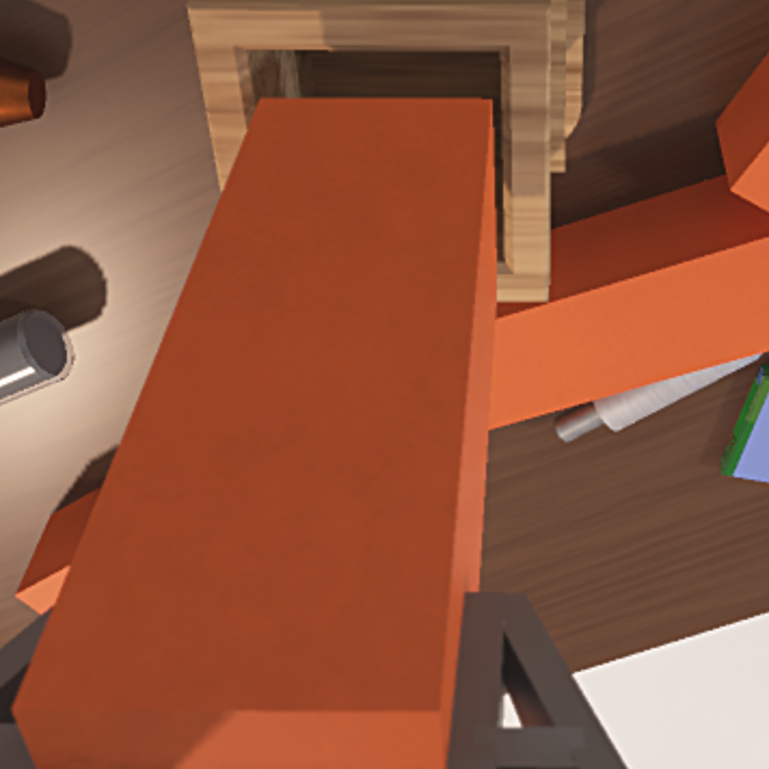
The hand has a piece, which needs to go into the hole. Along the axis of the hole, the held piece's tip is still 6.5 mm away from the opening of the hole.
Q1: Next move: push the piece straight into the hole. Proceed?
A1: Yes. It's lined up and straight, so push it straight in.

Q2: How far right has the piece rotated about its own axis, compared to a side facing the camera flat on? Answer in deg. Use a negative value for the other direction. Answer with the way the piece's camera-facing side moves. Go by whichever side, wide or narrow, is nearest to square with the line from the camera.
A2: -14
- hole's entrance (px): [382, 166]
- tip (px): [385, 198]
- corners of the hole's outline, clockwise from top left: [244, 54], [500, 55], [504, 267], [277, 266]
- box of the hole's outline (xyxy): [244, 54, 504, 267]
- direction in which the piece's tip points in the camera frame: [0.00, -0.61, 0.79]
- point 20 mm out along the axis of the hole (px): [358, 275]
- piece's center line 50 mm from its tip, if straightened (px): [308, 573]
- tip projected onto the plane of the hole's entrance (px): [391, 166]
